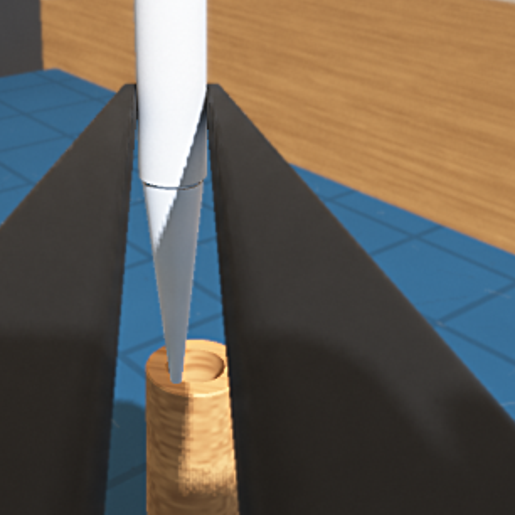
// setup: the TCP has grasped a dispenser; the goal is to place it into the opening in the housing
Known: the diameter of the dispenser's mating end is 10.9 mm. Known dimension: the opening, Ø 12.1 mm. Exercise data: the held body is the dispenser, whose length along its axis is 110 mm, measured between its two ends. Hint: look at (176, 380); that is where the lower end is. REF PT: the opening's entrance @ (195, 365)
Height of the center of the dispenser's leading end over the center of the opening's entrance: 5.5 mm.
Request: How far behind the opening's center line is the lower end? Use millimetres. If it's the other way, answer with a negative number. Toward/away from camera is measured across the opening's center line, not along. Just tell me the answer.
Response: -14
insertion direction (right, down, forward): [0.00, 0.95, 0.31]
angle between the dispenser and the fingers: 95°
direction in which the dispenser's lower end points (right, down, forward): [0.02, 0.96, 0.29]
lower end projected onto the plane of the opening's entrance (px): (176, 405)
